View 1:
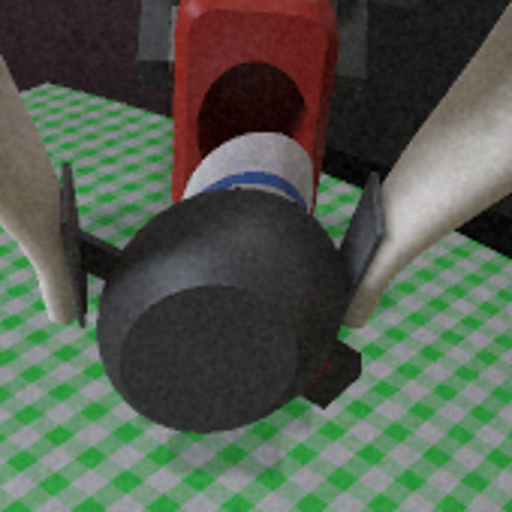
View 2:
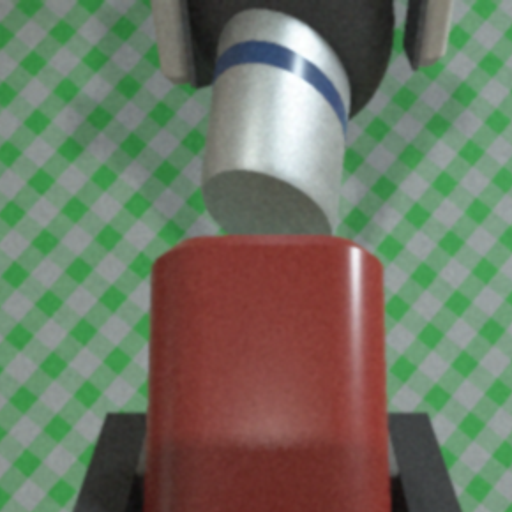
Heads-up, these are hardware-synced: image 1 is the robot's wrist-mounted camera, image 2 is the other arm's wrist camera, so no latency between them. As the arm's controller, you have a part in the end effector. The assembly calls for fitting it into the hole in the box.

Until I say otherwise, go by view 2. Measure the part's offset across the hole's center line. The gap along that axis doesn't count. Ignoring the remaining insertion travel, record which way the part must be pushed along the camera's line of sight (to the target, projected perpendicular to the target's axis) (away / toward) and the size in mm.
Toward, 4 mm

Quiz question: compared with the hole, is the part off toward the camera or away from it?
Away from it

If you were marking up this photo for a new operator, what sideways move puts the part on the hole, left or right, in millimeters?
Left, 1 mm

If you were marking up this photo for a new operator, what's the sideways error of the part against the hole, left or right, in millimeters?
Right, 1 mm

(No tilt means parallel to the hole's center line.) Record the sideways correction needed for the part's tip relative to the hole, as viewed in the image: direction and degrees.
Right, 6°

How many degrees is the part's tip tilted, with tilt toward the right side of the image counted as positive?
-6°
